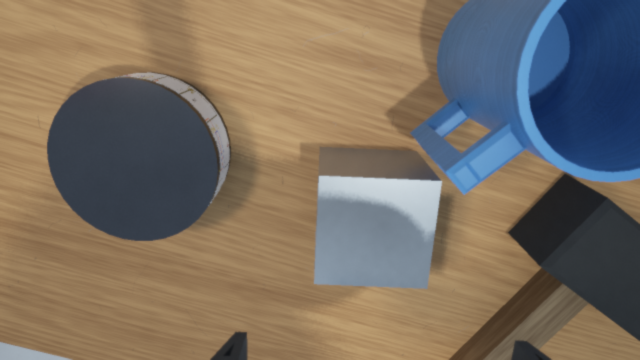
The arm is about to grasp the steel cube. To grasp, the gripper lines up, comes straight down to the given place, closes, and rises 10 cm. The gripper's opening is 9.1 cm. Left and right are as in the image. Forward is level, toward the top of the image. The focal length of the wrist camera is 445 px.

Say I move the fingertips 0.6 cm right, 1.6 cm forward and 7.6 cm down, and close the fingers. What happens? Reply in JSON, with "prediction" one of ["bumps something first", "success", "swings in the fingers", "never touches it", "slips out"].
{"prediction": "success"}

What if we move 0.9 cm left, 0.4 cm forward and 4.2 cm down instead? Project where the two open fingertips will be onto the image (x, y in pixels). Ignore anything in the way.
(241, 278) and (452, 285)

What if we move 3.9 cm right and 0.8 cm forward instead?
(360, 332) and (628, 340)
